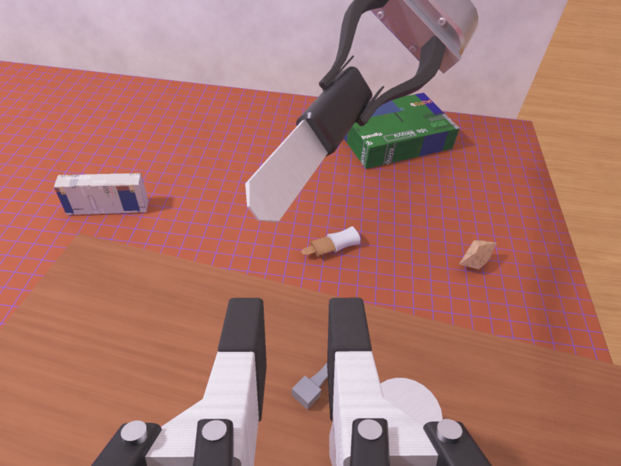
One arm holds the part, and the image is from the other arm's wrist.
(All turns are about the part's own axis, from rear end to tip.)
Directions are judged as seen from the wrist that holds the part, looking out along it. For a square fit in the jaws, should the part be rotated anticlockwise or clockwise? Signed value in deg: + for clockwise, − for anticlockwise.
+14
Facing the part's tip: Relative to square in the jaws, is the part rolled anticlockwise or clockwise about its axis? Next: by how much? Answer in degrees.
Clockwise, 14°
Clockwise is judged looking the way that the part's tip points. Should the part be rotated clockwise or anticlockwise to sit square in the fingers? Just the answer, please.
Clockwise
